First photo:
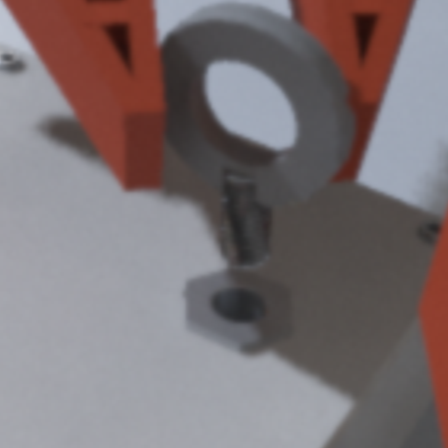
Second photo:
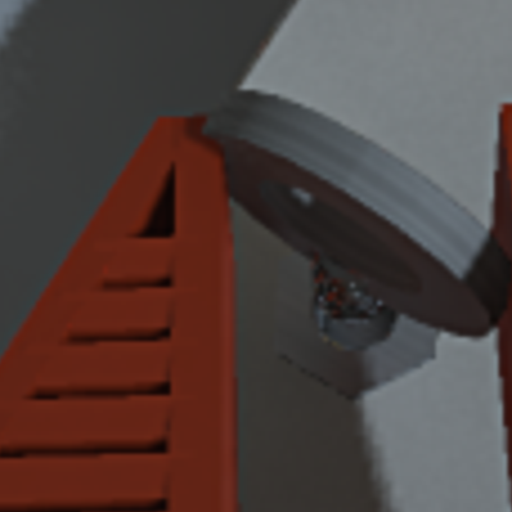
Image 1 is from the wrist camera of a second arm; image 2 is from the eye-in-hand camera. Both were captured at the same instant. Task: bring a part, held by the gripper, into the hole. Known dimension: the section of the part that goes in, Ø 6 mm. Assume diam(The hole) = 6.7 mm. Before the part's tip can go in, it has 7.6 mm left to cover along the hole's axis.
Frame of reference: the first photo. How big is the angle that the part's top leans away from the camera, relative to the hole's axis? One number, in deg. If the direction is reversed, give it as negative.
-1

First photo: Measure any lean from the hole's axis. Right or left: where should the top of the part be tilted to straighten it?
right

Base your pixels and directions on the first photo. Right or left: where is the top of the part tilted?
left
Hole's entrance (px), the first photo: (239, 303)
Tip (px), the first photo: (245, 253)
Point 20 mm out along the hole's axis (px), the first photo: (260, 167)
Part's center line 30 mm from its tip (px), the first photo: (251, 29)
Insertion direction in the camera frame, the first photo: [-0.03, 0.75, 0.66]
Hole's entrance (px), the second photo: (356, 306)
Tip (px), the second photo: (351, 286)
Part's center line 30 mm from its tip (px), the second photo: (357, 174)
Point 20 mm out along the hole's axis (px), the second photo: (333, 246)
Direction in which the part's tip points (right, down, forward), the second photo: [0.01, 0.24, 0.97]
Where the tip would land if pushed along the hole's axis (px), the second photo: (359, 307)
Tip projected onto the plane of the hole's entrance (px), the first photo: (237, 303)
